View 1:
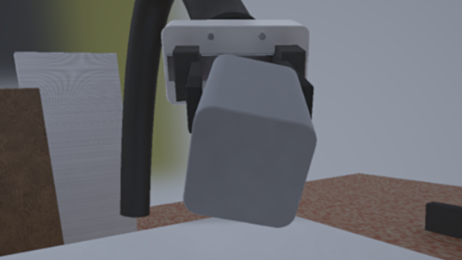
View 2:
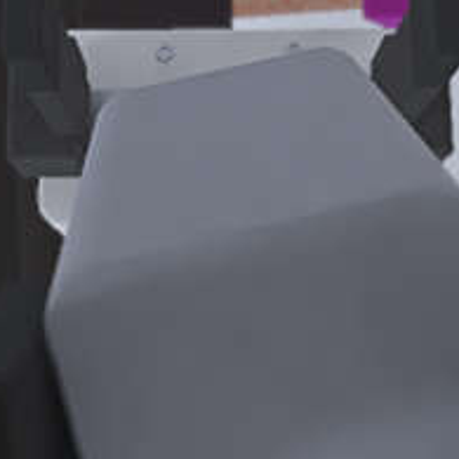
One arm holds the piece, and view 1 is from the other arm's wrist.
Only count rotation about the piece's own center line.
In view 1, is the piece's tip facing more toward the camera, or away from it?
toward

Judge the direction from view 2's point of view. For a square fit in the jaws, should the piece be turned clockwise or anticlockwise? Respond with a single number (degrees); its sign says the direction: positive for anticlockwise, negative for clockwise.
-11

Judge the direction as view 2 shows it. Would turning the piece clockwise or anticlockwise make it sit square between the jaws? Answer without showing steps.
clockwise
